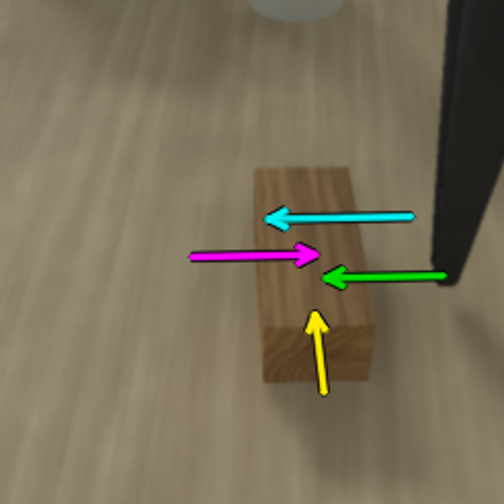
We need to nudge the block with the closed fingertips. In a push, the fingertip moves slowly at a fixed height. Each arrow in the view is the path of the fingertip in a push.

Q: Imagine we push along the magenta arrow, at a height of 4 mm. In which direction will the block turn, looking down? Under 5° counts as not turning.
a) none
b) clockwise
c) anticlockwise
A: b

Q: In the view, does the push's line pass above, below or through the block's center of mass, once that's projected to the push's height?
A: Above it

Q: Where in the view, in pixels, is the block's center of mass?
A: (308, 268)

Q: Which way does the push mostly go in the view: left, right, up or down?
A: right

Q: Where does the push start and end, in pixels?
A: From (192, 256) to (314, 254)
